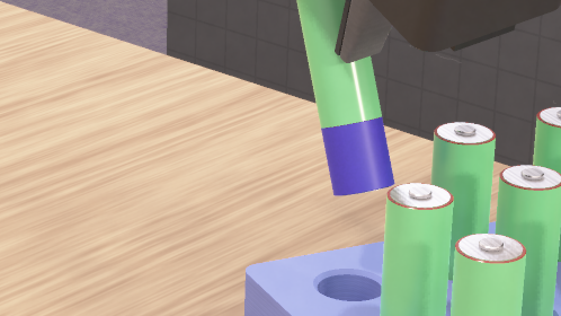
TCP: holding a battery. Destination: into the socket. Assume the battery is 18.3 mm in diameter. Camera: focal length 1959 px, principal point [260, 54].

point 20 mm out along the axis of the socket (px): [353, 222]
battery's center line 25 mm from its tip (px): [348, 106]
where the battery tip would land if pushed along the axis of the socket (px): [359, 278]
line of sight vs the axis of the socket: 64.4°
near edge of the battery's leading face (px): [361, 193]
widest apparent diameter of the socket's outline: 66 px
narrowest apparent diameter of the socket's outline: 28 px
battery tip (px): [364, 190]

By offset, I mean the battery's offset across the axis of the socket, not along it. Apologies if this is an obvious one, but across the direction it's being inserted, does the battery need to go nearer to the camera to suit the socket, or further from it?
nearer
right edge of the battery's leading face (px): [394, 184]
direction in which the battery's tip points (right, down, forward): [0.19, 0.98, 0.00]

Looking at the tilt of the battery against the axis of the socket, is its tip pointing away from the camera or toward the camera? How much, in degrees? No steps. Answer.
toward, 18.0°
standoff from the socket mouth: 28.4 mm

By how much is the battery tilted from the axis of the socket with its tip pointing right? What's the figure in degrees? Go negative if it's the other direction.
13.7
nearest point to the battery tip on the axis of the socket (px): [354, 196]
